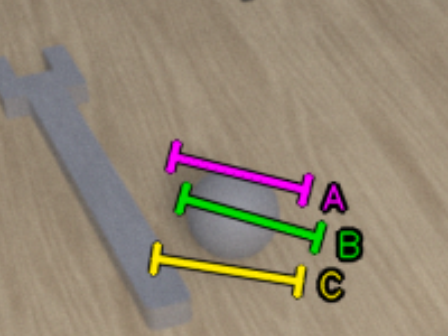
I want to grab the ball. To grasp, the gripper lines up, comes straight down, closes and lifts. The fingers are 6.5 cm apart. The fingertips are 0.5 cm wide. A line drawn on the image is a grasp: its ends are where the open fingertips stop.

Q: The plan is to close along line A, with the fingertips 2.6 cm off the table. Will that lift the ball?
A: No.
